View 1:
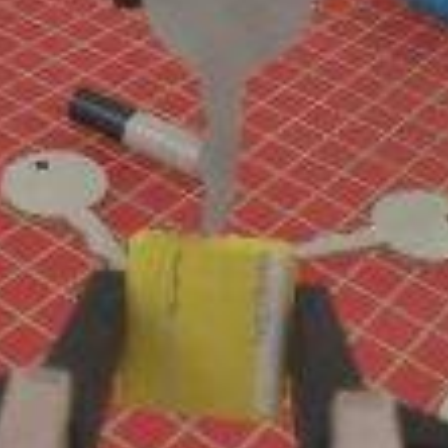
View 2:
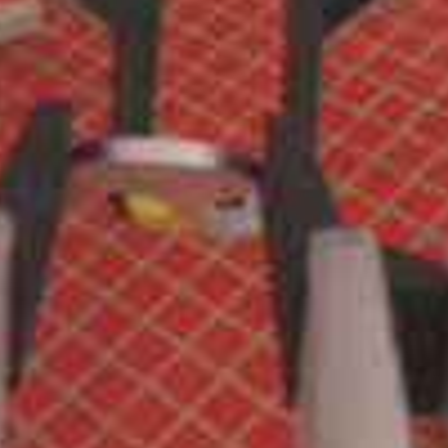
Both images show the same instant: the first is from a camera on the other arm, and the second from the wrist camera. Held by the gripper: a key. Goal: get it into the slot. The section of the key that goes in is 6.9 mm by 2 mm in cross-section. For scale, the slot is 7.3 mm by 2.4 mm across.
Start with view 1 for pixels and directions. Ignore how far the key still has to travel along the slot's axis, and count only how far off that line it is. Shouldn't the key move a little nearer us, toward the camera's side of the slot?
Yes

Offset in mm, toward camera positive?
-3.4 mm

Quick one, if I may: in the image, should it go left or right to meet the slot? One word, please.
left

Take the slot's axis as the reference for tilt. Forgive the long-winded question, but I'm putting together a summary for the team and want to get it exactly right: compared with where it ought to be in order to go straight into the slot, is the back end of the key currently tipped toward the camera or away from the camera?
Toward

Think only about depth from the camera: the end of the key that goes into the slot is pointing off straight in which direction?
Away from the camera

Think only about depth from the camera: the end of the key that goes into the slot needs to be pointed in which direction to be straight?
Toward the camera
